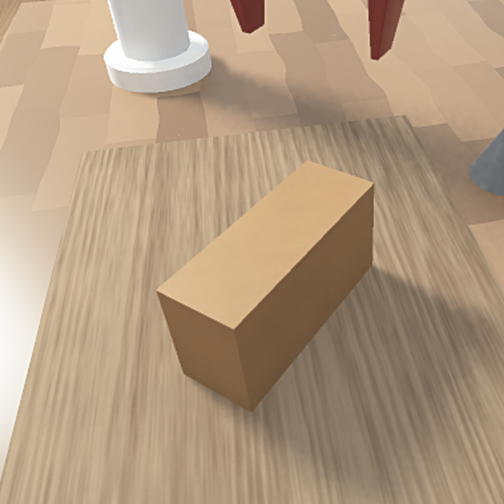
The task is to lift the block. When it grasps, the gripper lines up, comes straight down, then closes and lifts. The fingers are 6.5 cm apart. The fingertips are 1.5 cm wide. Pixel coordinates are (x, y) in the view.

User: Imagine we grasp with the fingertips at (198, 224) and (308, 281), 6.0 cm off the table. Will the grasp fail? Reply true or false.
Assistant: true
